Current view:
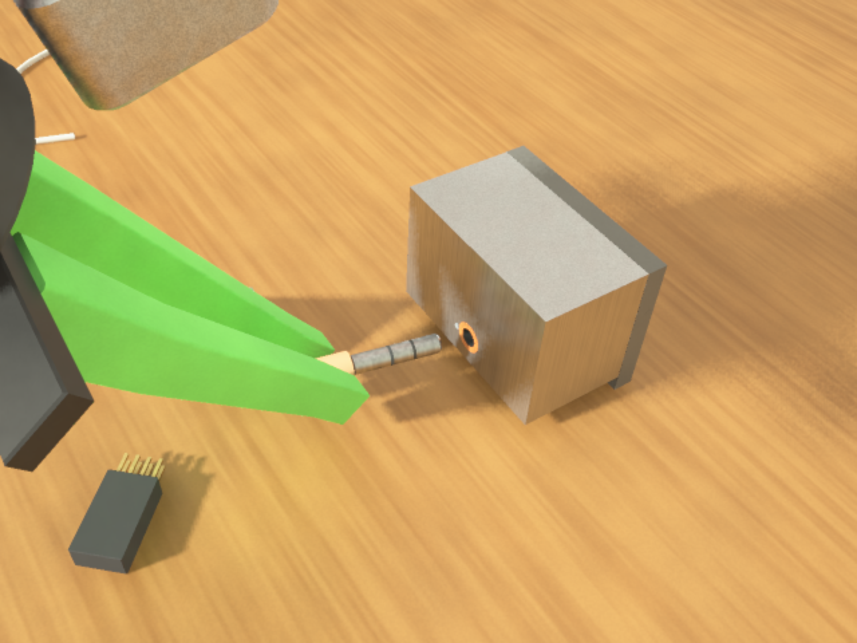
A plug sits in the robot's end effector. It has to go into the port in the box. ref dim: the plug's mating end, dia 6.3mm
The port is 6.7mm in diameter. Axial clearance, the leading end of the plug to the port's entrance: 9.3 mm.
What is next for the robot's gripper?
Swing the plug's rear end 9° down in the image and 6° towards the camera, pivoting on its leading end. Shift the plug 2.4 mm down in the image and 1.6 mm towards the camera. Then guide it straight in.
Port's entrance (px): (468, 337)
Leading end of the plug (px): (439, 342)
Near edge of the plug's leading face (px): (441, 341)
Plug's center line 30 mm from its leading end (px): (349, 365)
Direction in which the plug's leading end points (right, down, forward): [0.93, -0.23, 0.30]
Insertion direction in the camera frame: [0.84, -0.36, 0.41]
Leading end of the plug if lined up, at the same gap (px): (444, 348)
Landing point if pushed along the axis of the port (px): (463, 331)
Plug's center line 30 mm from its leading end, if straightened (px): (357, 379)
